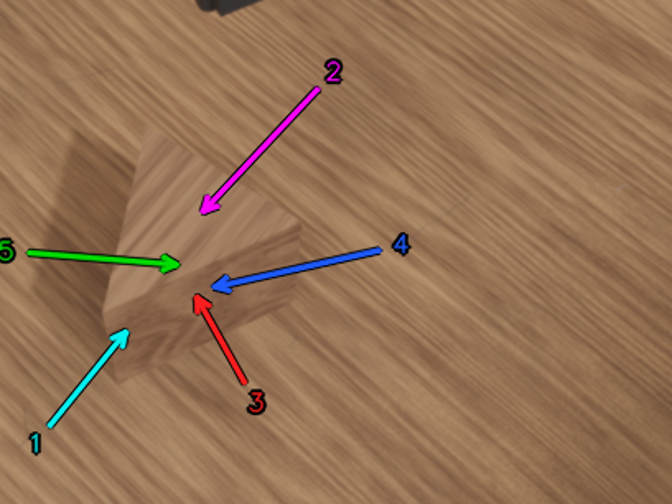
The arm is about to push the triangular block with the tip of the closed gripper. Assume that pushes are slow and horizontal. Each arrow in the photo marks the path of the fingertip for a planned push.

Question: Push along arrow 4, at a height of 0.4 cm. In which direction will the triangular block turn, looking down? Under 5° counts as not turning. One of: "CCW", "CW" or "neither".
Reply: CW
